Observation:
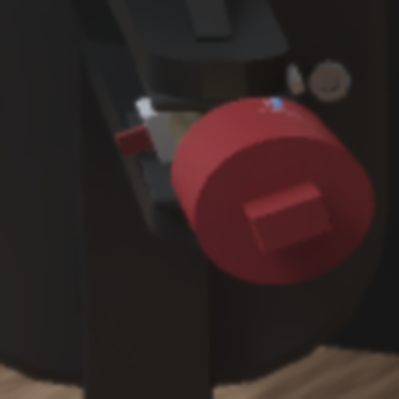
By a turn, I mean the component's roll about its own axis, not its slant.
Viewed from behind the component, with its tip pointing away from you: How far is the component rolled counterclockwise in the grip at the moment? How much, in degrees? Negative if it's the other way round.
-19.7
